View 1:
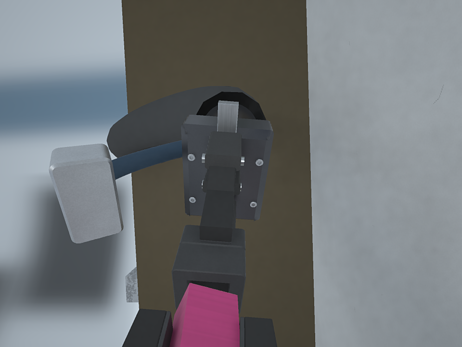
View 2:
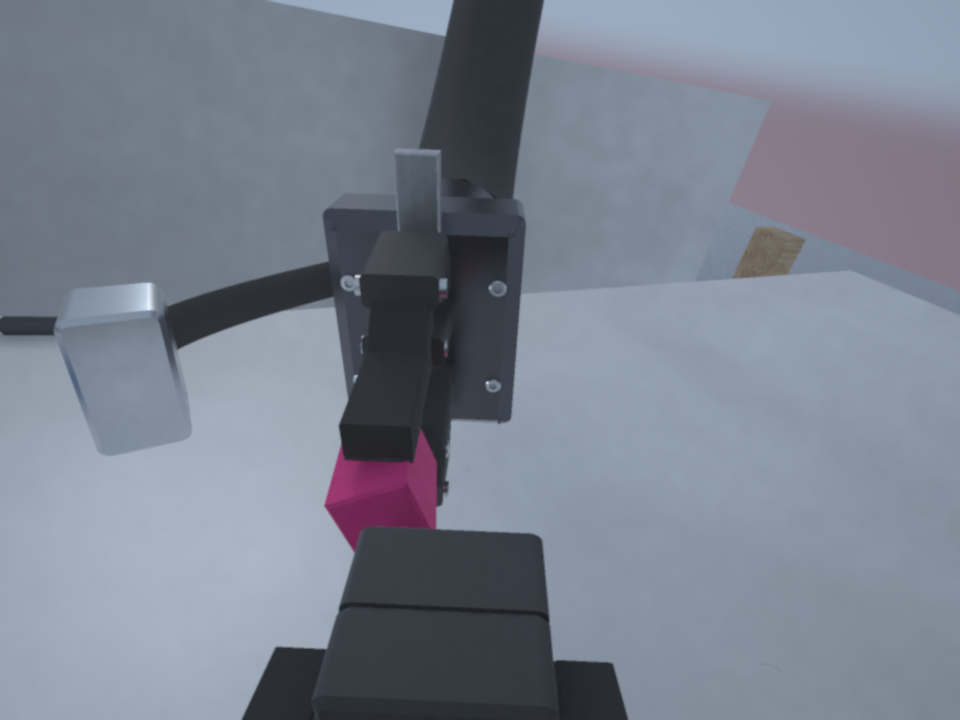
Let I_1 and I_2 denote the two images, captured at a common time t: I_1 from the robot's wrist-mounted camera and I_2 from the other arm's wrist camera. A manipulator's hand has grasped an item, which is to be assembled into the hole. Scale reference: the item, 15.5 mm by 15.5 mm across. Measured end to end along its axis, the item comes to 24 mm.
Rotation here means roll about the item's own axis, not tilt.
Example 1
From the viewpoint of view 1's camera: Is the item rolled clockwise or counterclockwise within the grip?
clockwise
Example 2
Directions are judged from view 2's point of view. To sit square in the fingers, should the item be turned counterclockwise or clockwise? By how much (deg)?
19 degrees clockwise
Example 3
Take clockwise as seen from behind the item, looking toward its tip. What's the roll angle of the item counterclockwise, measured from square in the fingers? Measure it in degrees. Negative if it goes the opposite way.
-19
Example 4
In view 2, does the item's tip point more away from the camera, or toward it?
toward
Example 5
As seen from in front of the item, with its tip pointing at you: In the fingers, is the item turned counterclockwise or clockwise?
counterclockwise
